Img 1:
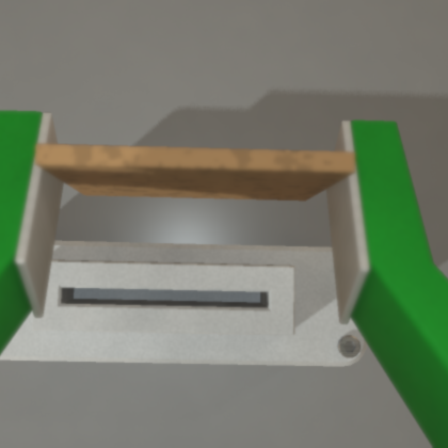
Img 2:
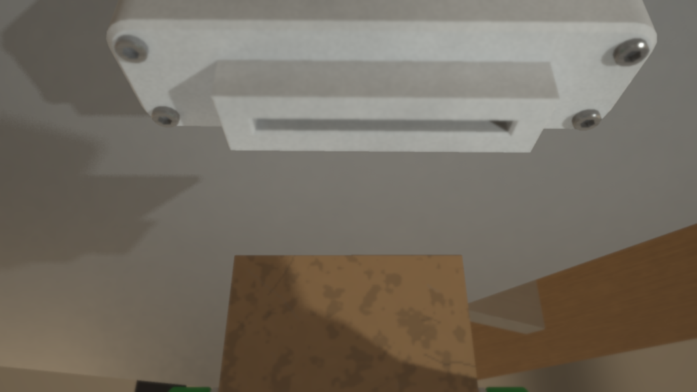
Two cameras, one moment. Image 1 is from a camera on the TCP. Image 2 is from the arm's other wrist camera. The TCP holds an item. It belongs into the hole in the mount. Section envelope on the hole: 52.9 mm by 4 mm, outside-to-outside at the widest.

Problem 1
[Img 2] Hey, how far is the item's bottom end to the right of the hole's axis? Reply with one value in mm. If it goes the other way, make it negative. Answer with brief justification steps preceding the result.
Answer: Leading end at (348, 257), hole at (382, 127)
Gap along the axis ≈ 17.7 mm
Pushed straight in, it lands at (349, 191)
Its miss has a component of 33.4 px to the left
Scale that way ≈ 4.39 px/mm
Offset = 33.4 / 4.39 = 7.6 mm
So: -7.6

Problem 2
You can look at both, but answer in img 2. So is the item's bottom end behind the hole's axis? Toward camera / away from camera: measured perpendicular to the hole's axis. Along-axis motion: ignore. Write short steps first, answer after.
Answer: Leading end at (348, 257), hole at (382, 127)
Gap along the axis ≈ 17.7 mm
Pushed straight in, it lands at (349, 191)
Its miss has a component of 63.0 px away from the viewer
Scale that way ≈ 2.44 px/mm
Offset = 63.0 / 2.44 = 25.8 mm
So: Yes

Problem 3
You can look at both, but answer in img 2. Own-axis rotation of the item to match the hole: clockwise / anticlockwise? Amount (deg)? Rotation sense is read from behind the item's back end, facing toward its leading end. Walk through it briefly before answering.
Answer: Across its leading end, its midline runs from (236, 257) to (460, 257)
Matched to the hole, that would run from (236, 257) to (460, 257)
So it's rolled about 0°
So: 0°

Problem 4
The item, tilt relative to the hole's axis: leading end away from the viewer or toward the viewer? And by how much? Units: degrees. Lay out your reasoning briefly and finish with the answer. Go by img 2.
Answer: If it were straight, the item would be seen about 67° from end-on
It's seen about 68° from end-on
Its back end leans 68 - 67 = 1° away from the viewer, so its leading end points toward the viewer
So: Toward, 1°
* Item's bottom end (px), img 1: (195, 191)
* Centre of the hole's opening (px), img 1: (165, 297)
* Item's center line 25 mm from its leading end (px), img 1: (195, 179)
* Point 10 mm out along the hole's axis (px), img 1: (164, 300)
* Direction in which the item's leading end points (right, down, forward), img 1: [-0.03, 0.16, 0.99]
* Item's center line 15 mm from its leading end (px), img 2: (348, 321)
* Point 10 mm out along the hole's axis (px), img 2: (383, 168)
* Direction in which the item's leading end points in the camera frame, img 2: [0.00, -0.87, 0.49]
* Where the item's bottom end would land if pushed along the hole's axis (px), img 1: (194, 196)

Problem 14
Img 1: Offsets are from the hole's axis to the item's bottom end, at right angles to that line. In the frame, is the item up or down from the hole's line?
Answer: It's up from the line in the frame.

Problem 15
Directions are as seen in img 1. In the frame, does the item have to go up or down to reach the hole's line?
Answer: It has to go down in the frame.
